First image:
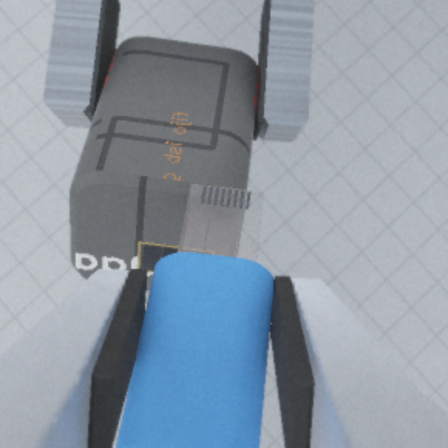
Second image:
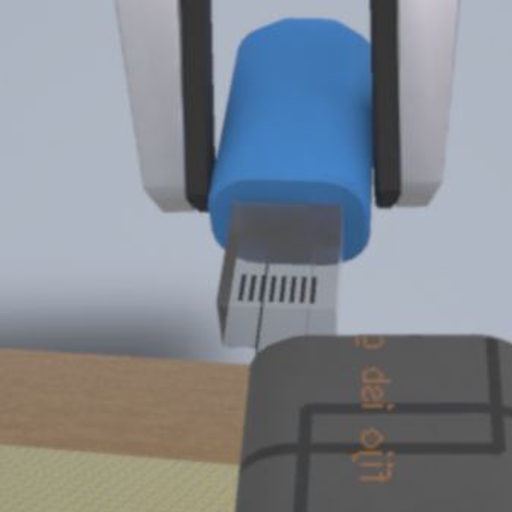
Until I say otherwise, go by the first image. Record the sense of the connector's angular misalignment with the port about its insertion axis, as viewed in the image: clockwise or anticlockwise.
anticlockwise

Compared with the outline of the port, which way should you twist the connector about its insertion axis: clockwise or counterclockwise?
Twist it clockwise.

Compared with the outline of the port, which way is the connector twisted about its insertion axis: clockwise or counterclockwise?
It's twisted counterclockwise.

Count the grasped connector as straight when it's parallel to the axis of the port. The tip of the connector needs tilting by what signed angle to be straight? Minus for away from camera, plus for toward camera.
-3°

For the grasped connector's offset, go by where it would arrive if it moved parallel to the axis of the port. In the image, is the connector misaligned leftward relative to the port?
No

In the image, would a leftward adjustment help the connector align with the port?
Yes

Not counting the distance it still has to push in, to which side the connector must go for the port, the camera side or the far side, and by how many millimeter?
To the far side, 18 mm.

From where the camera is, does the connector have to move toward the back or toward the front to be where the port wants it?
back
